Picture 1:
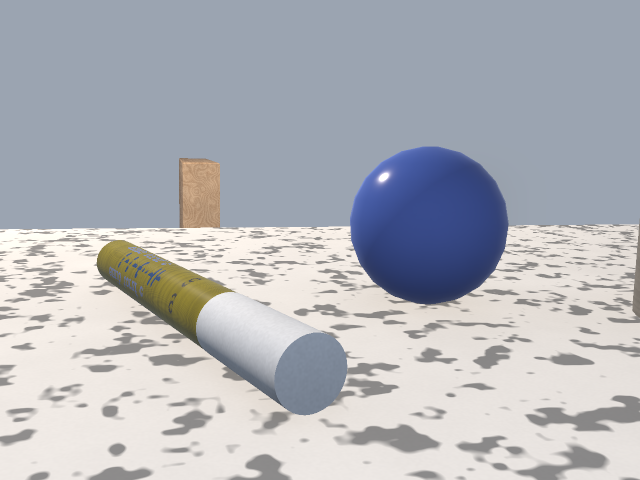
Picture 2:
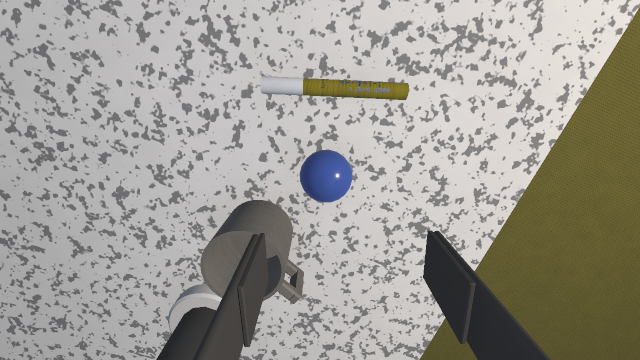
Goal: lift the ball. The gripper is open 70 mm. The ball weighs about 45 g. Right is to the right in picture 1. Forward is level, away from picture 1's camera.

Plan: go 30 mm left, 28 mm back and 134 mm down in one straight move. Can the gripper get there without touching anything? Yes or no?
Yes
